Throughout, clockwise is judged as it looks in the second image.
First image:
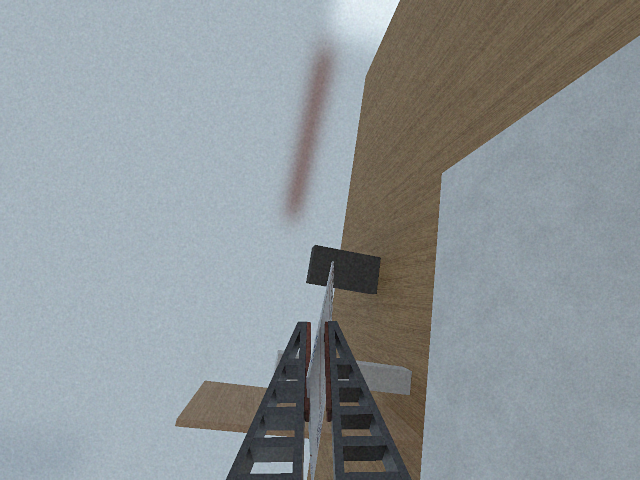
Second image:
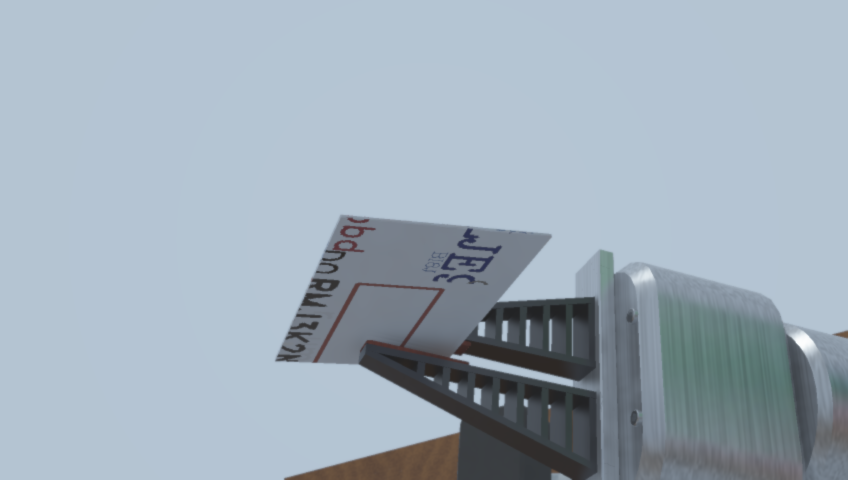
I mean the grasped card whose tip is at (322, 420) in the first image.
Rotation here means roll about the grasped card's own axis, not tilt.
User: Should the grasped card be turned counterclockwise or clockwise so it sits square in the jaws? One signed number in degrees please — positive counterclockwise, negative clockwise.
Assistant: -10
